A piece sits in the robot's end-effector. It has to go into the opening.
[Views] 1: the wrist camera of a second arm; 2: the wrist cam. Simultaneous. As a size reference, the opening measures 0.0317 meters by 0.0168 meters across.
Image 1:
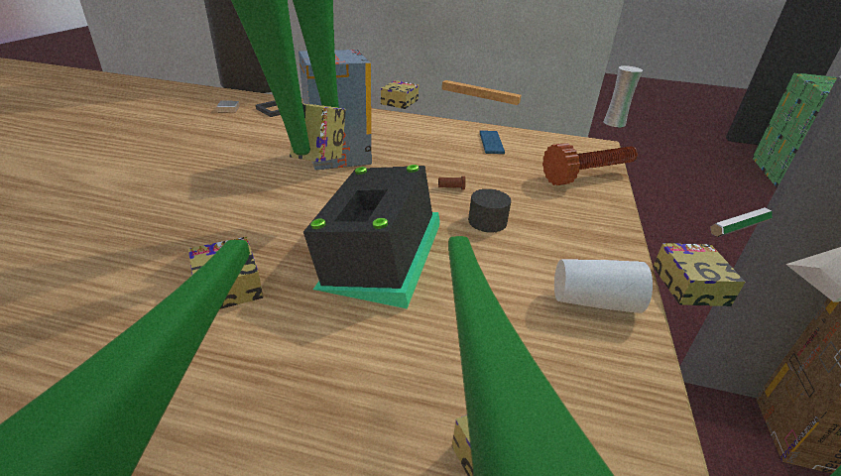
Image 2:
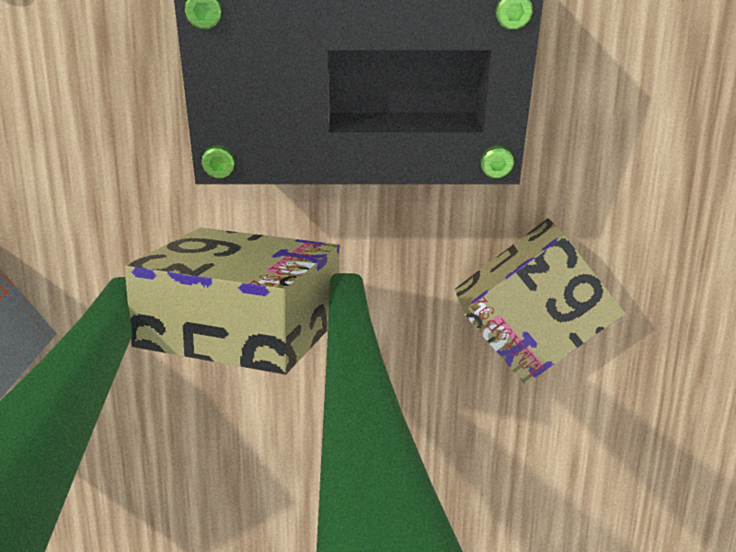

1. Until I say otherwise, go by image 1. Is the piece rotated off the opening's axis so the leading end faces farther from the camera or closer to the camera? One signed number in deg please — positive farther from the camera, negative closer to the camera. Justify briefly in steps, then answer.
If it were straight, the piece would be seen about 71° from end-on
It's seen about 83° from end-on
Its back end leans 83 - 71 = 12° farther from the camera, so its leading end points closer to the camera
So: -12
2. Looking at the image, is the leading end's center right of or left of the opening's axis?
Left
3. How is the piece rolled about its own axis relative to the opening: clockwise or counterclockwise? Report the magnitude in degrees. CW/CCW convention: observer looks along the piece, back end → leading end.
Counterclockwise, 1°
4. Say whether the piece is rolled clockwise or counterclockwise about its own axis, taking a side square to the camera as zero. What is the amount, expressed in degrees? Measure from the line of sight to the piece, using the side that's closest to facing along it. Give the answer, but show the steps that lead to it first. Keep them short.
Across its leading end, its midline runs from (303, 155) to (330, 159)
Square to the camera, that would run from (301, 155) to (331, 159)
So it's rolled about 24° clockwise
So: Clockwise, 24°
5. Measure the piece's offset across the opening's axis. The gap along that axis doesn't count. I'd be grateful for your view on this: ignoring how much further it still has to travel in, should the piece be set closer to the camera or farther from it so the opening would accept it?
closer
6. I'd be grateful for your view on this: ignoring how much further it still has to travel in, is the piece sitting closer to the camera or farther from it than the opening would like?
farther
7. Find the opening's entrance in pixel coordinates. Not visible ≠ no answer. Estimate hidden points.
(361, 204)
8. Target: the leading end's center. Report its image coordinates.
(316, 157)
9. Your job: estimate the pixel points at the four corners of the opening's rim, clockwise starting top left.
(357, 190), (387, 189), (367, 221), (333, 221)
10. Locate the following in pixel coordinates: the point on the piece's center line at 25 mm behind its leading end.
(320, 109)
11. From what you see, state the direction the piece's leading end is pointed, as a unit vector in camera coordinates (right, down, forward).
[-0.14, 0.95, 0.27]
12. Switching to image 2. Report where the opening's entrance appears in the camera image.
(407, 92)
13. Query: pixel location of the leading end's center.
(269, 272)
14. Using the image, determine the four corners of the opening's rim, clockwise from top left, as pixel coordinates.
(327, 49), (491, 50), (483, 132), (328, 132)
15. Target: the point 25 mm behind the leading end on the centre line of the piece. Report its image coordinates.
(209, 315)
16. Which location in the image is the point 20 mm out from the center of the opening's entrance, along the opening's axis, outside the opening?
(415, 128)
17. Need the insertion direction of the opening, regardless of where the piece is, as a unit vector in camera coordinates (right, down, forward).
[-0.01, -0.53, 0.85]
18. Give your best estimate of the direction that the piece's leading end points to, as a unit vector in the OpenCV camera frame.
[0.32, -0.31, 0.89]
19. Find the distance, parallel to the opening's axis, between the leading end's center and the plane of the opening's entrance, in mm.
14.3 mm
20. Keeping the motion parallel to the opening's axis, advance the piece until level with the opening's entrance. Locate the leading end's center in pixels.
(274, 238)
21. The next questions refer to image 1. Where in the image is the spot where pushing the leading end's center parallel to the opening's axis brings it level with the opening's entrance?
(323, 181)
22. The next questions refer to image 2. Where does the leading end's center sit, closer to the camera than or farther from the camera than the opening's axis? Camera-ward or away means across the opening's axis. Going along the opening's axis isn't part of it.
Farther
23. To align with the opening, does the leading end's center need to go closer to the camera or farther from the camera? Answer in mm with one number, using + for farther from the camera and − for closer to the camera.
-34.1
